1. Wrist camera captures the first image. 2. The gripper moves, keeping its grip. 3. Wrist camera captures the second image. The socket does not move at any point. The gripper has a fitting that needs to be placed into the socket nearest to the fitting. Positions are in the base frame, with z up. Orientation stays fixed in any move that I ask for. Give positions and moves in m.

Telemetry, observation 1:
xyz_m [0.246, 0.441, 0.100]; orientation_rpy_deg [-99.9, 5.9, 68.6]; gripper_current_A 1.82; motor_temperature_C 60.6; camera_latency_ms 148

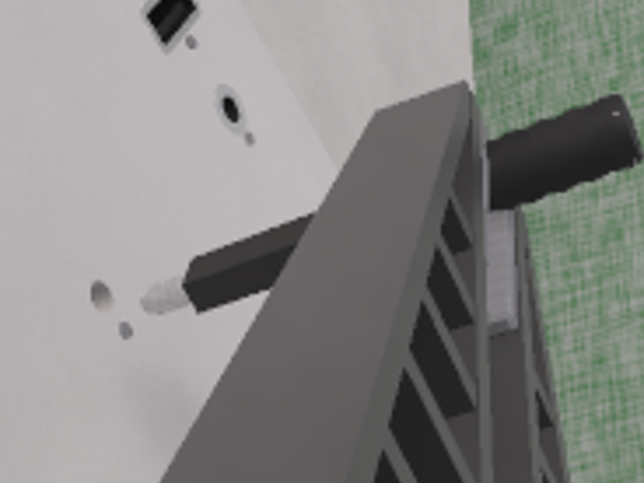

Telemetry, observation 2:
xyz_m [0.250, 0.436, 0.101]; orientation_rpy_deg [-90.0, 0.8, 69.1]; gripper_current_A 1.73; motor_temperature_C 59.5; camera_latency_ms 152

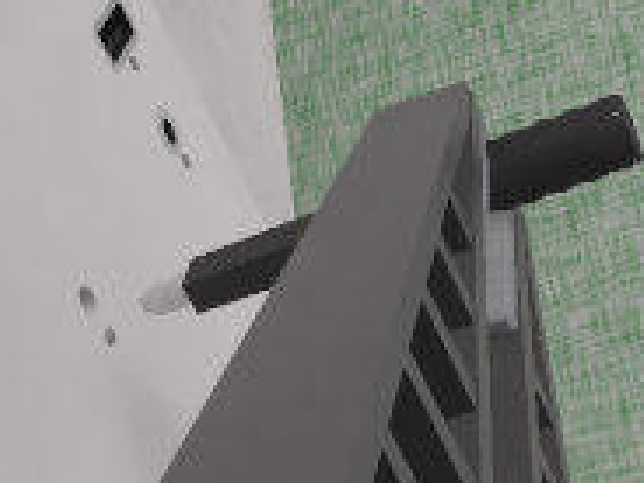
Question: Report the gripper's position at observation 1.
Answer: [0.246, 0.441, 0.100]
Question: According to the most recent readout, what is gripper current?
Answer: 1.73 A
